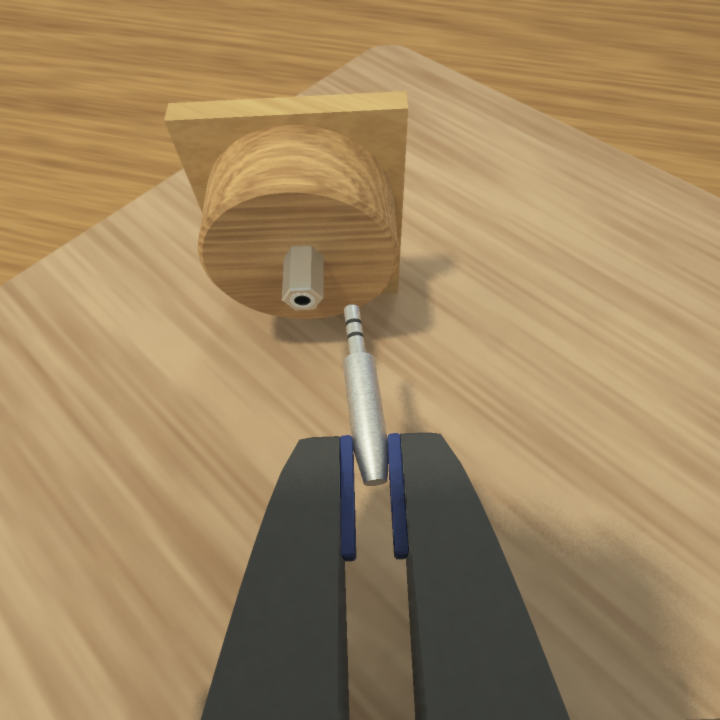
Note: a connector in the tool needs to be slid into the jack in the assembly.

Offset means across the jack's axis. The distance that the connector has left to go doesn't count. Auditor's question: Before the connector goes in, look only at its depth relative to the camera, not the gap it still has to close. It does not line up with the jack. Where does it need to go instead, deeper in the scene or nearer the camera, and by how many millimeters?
Deeper in the scene, 5.8 mm
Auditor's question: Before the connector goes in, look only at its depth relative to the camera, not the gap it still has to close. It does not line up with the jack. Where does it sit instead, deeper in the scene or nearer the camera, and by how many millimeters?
Nearer the camera, 5.8 mm
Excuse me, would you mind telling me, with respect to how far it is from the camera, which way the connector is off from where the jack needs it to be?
Too near the camera
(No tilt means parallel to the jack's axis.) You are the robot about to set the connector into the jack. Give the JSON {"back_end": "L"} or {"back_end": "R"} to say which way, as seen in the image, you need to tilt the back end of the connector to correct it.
{"back_end": "L"}
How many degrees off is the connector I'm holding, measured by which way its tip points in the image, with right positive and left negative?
-5°
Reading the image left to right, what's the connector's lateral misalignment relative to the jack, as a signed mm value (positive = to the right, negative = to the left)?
+11.4 mm
